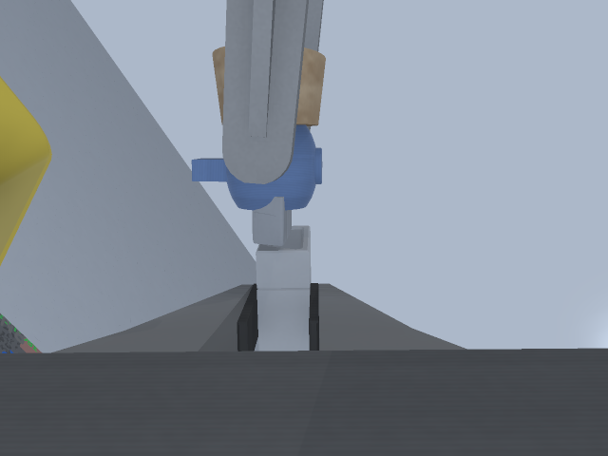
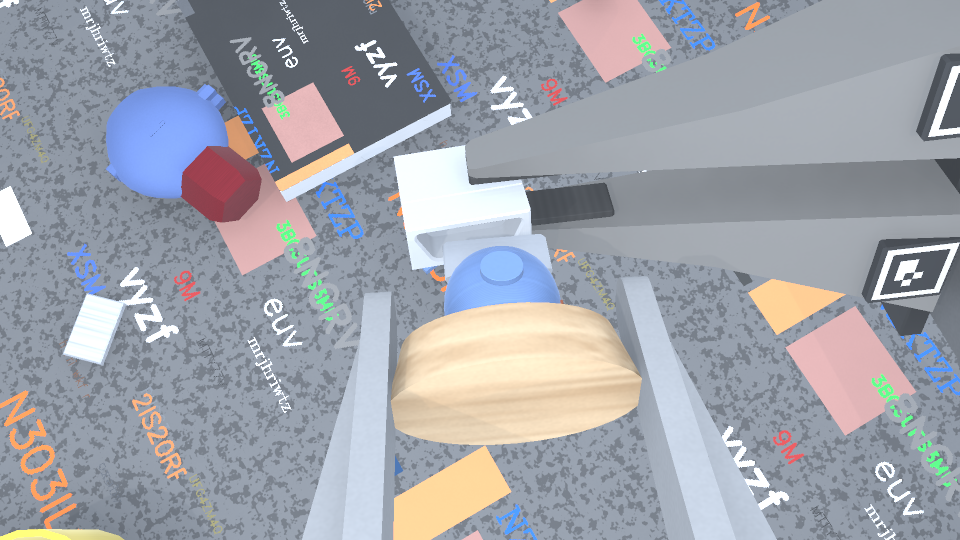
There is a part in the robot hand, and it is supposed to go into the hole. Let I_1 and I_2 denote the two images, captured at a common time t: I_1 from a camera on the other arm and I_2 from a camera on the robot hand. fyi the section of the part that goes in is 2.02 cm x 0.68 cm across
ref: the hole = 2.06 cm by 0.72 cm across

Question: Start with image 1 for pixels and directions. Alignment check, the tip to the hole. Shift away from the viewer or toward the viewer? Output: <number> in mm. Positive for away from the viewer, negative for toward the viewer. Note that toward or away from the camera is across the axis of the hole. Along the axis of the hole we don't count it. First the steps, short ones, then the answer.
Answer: Image 1: tip at x=272, y=238, hole at x=285, y=237
Image 2: tip at x=493, y=249, hole at x=470, y=241
Let g be the gap along the axis, d the offset away from image 1's camera, and s the offset to the right in image 1
s ≈ -2.8 mm
In image 1 it looks -0.1 mm out along the axis: 0.97 g + 0.23 d = -0.1
In image 2 it looks 4.0 mm across the axis (right is positive): -1.0 d + 0.03 s = 4.0
Solving: g = 0.9 mm, d = -4.1 mm
Answer: 4.1

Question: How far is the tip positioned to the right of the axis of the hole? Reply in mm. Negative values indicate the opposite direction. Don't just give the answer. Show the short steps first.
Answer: Tip at x=272, y=238, hole at x=285, y=237
Gap along the axis ≈ 0.8 mm
Pushed straight in, it lands at x=272, y=241
Its miss has a component of 12.8 px to the left
Scale that way ≈ 4.55 px/mm
Offset = 12.8 / 4.55 = 2.8 mm
Answer: -2.8

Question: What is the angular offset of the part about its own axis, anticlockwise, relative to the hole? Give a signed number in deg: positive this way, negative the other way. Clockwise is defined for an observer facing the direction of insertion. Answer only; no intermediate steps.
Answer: -2

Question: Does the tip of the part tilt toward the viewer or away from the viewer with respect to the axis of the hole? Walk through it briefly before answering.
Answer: If it were straight, the part would be seen about 77° from end-on
It's seen about 81° from end-on
Its rear end leans 81 - 77 = 4° away from the viewer, so its tip points toward the viewer
Answer: Toward
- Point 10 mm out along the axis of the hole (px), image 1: x=284, y=193
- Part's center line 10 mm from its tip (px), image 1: x=272, y=192
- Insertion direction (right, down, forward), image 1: [0.01, 0.98, 0.21]
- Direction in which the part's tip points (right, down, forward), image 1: [0.00, 0.99, 0.14]
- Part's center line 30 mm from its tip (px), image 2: x=511, y=366
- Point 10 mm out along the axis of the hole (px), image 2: x=479, y=276
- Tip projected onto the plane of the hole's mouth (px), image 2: x=493, y=247

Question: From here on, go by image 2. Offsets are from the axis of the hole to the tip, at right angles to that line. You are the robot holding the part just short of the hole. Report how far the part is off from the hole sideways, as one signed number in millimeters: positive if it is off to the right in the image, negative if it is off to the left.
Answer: +4.0 mm
